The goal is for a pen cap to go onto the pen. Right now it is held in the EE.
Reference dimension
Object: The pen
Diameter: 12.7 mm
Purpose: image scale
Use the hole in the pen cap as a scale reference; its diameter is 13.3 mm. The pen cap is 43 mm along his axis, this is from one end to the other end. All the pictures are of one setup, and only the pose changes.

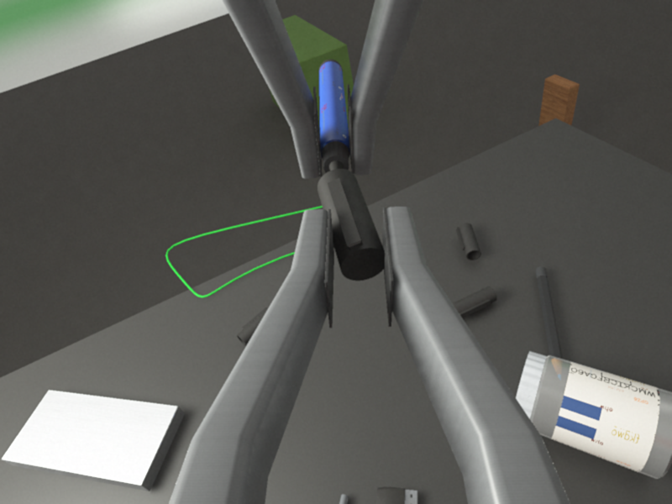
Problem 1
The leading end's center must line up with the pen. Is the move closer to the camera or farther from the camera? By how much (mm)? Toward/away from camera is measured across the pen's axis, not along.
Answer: Farther, 8.3 mm
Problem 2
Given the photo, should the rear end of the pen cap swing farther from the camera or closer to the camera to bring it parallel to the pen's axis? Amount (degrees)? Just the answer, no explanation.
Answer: Closer, 4°
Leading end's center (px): [337, 185]
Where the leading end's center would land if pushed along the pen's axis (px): [335, 159]
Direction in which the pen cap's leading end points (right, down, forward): [-0.21, -0.72, 0.67]

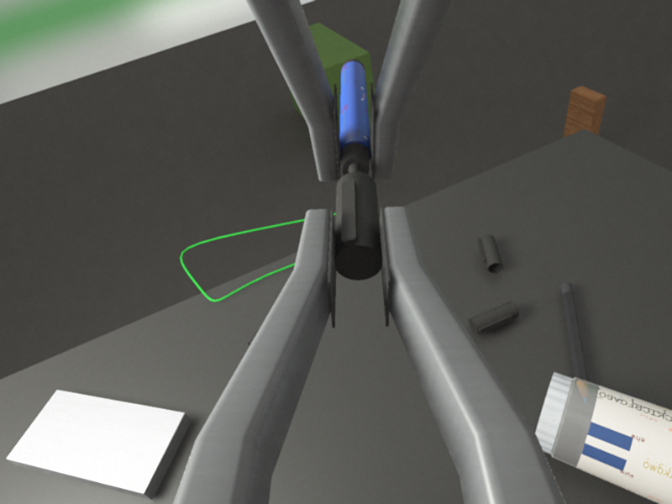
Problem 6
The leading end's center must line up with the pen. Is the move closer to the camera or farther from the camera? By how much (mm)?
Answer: 0.0 mm
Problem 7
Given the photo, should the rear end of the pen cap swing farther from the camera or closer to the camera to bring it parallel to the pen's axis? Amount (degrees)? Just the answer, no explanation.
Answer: 0°
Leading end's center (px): [356, 188]
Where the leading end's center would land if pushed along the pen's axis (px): [356, 179]
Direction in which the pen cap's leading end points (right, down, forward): [0.01, -0.68, 0.73]

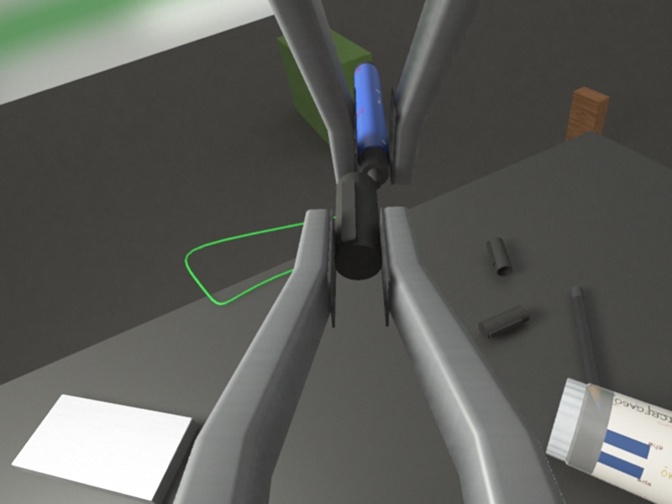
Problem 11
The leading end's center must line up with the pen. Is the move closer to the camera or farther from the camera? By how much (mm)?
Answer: 0.0 mm
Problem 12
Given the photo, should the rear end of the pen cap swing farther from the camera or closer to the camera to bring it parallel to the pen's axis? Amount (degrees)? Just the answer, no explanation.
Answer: 0°
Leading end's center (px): [356, 188]
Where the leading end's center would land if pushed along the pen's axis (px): [356, 186]
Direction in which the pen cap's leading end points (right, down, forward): [0.01, -0.68, 0.74]

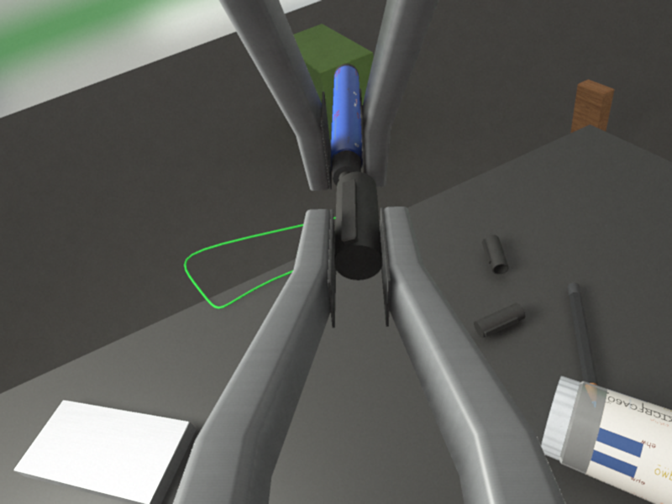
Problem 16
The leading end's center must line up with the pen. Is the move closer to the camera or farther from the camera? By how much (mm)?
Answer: Farther, 0.2 mm
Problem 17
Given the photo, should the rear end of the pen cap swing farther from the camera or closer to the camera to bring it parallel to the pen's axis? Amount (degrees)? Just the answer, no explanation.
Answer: 0°
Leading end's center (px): [356, 188]
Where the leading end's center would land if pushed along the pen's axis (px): [356, 188]
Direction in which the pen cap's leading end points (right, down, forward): [0.02, -0.68, 0.74]

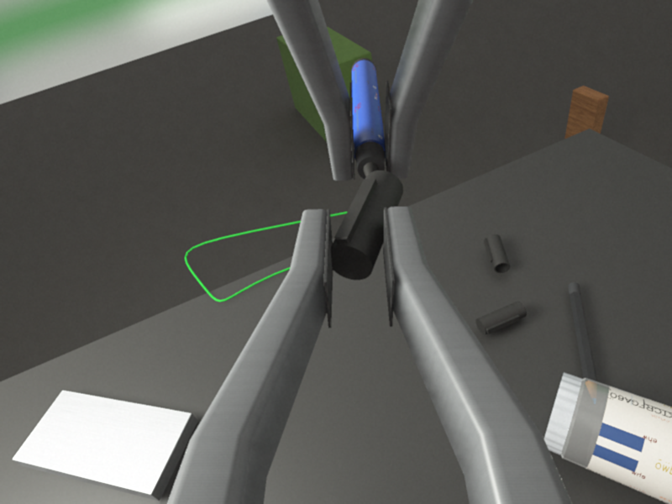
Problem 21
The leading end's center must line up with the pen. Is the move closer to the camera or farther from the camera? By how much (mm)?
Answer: Farther, 0.1 mm
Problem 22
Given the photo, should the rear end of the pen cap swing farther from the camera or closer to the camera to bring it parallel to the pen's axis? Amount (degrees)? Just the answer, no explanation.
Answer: Closer, 1°
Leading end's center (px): [383, 187]
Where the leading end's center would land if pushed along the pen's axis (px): [382, 177]
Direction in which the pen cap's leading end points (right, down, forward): [0.33, -0.68, 0.65]

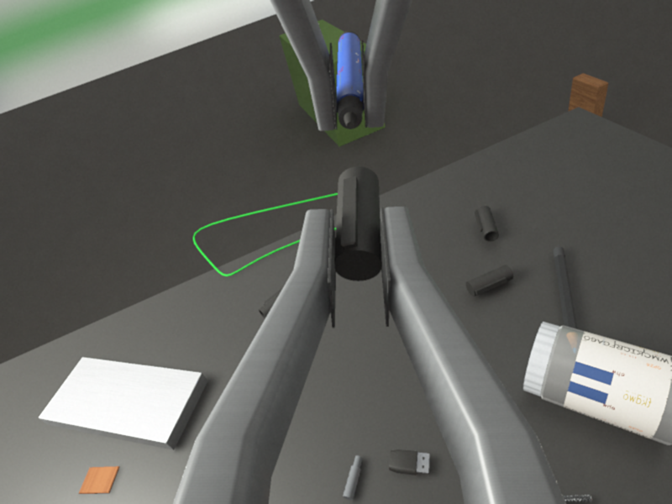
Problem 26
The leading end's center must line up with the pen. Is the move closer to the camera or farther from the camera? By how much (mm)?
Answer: Closer, 0.6 mm
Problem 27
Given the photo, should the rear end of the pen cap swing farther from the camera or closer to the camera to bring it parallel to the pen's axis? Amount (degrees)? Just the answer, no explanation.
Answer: Closer, 6°
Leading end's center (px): [358, 182]
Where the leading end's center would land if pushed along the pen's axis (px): [356, 126]
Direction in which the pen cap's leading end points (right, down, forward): [0.03, -0.75, 0.66]

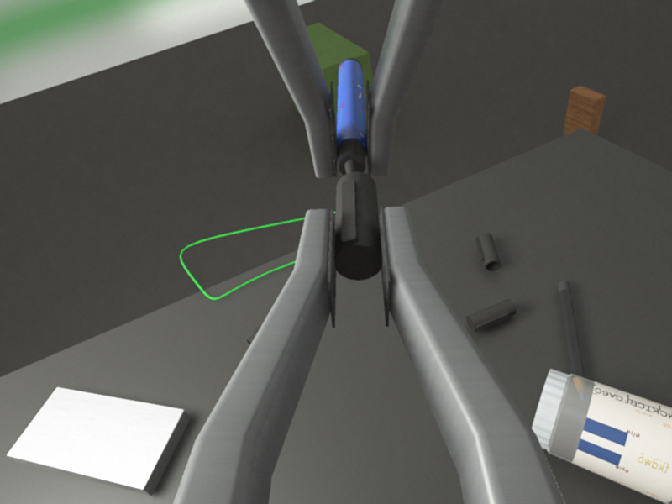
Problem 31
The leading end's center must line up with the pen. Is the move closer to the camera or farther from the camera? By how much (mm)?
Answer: Farther, 0.2 mm
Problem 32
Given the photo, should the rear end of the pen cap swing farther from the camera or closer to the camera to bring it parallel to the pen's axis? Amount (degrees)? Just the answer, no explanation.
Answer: 0°
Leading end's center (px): [356, 188]
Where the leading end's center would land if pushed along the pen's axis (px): [356, 175]
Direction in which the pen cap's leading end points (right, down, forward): [0.01, -0.68, 0.73]

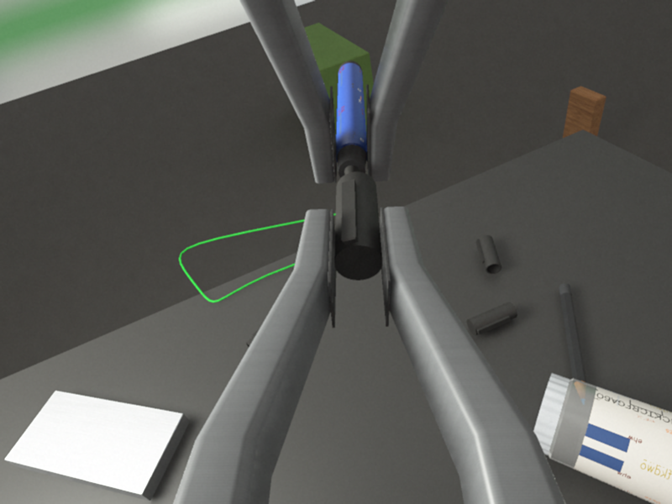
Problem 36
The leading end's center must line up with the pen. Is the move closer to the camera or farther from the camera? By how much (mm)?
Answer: Farther, 0.6 mm
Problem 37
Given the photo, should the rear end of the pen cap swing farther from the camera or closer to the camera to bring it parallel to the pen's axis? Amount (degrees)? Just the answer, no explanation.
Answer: 0°
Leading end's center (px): [356, 188]
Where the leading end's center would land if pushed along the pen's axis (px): [356, 180]
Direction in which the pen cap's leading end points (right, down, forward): [0.01, -0.68, 0.73]
